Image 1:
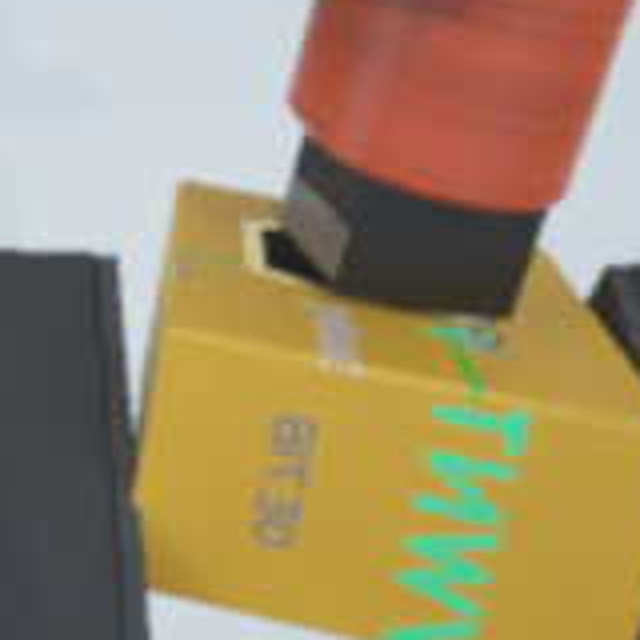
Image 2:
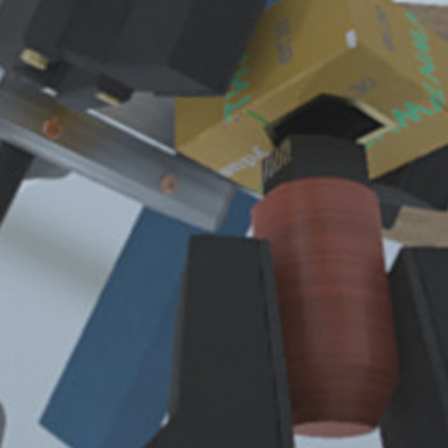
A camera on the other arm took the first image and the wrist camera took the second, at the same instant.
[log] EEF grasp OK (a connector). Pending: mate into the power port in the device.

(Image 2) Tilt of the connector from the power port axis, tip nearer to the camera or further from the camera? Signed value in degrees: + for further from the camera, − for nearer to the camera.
-6.1

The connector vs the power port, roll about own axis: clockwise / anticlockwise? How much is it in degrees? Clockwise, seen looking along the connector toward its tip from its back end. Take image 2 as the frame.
21.2° anticlockwise

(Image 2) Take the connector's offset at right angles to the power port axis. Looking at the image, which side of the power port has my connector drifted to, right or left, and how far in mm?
Left, 2.5 mm

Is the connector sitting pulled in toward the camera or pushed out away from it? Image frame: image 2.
Pushed out away from the camera, 3.5 mm.

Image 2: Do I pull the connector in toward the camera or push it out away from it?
Pull it in toward the camera, 3.5 mm.

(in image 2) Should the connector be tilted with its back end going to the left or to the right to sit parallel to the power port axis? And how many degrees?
2.5° right

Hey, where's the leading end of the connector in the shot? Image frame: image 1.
(381, 264)

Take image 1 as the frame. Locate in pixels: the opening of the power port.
(347, 264)

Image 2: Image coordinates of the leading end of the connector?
(308, 154)

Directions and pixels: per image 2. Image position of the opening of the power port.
(323, 129)

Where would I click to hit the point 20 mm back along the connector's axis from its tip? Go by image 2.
(318, 286)

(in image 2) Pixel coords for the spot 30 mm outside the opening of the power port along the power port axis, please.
(352, 329)

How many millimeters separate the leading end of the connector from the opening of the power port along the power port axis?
1.6 mm

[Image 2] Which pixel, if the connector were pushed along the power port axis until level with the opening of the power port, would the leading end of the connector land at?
(307, 145)

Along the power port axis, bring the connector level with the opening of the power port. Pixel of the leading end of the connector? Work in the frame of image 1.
(376, 288)

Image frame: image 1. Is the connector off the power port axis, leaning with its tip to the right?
no

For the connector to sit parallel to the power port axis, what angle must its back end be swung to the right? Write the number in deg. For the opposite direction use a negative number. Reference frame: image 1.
-4.4
